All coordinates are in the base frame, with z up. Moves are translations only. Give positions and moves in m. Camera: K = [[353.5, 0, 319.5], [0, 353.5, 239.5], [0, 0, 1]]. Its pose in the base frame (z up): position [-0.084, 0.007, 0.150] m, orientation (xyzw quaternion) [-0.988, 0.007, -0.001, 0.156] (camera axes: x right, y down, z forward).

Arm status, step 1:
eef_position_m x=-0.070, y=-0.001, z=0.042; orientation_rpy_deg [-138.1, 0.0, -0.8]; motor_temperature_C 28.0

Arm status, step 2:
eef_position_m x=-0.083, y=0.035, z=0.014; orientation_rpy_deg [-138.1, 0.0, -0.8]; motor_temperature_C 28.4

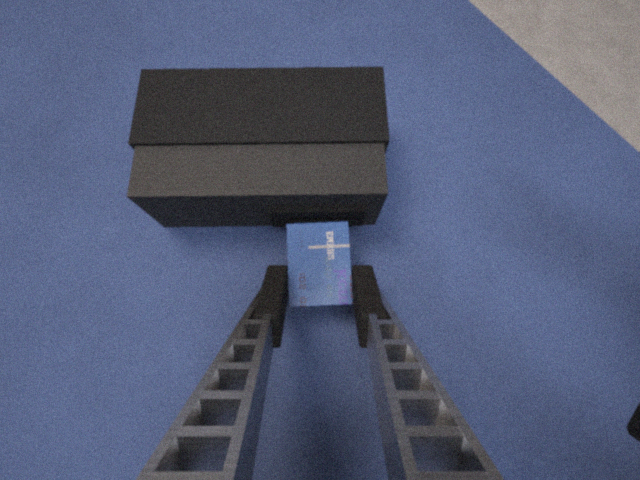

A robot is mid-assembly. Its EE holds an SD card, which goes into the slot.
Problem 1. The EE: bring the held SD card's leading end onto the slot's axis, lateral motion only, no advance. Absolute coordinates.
x=-0.083, y=0.035, z=0.012
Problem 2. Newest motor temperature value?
28.4 C
